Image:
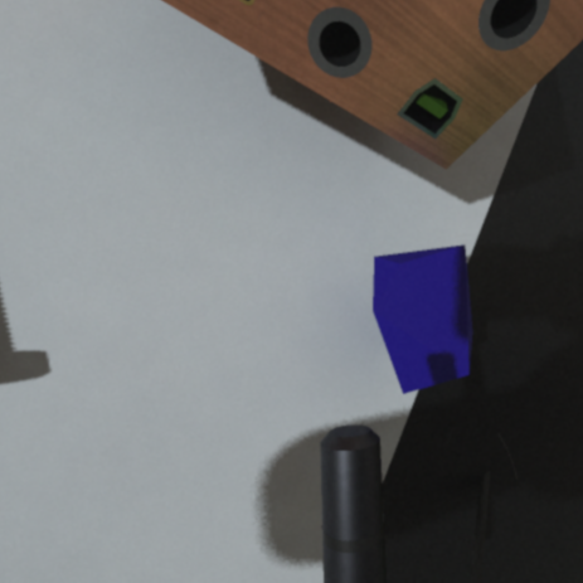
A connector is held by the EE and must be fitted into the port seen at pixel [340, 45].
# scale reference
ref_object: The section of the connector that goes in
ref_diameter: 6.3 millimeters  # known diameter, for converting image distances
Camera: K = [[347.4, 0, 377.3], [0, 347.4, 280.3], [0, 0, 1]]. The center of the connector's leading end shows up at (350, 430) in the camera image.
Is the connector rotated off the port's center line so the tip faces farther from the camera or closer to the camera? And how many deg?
closer, 24 degrees

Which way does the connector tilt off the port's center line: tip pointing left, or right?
left

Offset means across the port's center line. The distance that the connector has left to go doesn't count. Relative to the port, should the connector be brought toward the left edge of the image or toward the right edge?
It should be brought toward the left edge.

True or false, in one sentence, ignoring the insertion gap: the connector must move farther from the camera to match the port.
False, it must not move farther from the camera.

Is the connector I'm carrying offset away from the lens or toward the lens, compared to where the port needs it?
It's offset away from the lens.
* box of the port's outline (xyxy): [319, 20, 360, 66]
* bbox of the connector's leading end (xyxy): [329, 424, 370, 437]
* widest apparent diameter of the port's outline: 47 px
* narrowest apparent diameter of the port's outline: 41 px
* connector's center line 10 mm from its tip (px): (353, 532)
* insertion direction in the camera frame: [-0.01, -0.85, 0.52]
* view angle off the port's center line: 25 degrees
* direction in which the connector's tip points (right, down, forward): [-0.05, -0.99, 0.13]
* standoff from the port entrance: 59 mm
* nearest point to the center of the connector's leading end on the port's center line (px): (308, 411)
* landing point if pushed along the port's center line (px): (358, 104)
